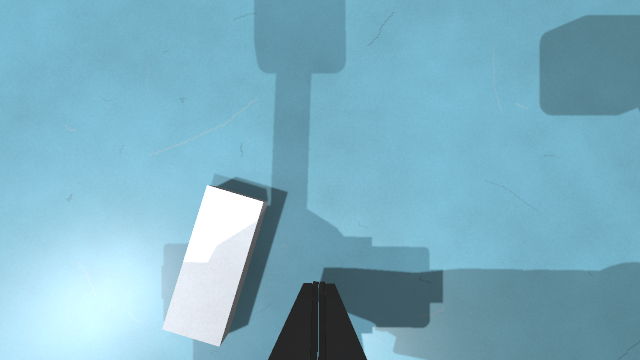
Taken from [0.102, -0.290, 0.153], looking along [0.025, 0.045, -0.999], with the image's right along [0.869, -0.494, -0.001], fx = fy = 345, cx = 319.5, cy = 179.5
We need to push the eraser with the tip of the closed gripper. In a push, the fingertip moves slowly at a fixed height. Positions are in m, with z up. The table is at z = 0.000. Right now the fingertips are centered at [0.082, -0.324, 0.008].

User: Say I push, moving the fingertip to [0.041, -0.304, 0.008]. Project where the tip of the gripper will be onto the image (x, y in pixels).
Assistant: [209, 299]

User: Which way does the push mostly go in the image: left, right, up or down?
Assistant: left

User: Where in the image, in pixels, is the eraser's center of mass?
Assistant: [218, 261]

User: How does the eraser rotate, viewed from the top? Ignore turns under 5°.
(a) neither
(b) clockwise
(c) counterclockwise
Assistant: b
